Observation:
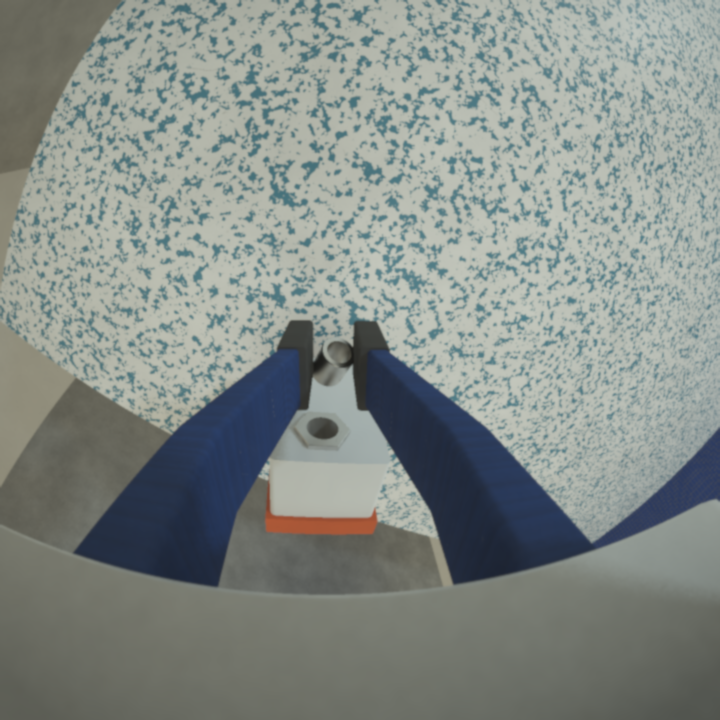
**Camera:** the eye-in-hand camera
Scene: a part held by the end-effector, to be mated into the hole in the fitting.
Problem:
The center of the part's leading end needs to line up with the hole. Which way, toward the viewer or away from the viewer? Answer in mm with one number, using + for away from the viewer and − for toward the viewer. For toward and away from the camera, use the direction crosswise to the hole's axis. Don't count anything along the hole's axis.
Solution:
-11
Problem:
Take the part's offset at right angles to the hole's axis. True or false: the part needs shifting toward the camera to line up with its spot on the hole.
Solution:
True
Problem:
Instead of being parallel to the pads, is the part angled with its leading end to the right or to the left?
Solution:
Left
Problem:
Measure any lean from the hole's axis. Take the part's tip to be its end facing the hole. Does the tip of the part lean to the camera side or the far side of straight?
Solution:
It leans to the far side, by 24.7°.
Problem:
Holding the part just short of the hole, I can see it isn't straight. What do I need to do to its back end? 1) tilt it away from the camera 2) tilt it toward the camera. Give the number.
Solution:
1
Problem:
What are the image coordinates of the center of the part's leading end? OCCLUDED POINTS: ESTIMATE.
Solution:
(326, 371)
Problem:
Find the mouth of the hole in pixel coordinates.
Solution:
(322, 427)
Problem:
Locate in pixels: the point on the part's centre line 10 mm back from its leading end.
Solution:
(333, 360)
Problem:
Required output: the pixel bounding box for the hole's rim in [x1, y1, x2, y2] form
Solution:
[306, 417, 338, 439]
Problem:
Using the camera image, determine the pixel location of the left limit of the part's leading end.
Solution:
(311, 367)
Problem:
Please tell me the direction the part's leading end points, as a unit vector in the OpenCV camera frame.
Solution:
[-0.37, 0.52, 0.77]
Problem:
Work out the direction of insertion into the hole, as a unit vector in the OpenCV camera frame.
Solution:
[-0.17, 0.85, 0.50]
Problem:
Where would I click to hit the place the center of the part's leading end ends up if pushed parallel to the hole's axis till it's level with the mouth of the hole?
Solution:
(321, 411)
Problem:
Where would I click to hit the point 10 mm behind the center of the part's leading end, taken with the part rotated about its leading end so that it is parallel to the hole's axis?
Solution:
(329, 352)
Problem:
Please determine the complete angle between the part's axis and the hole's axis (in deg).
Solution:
27.6
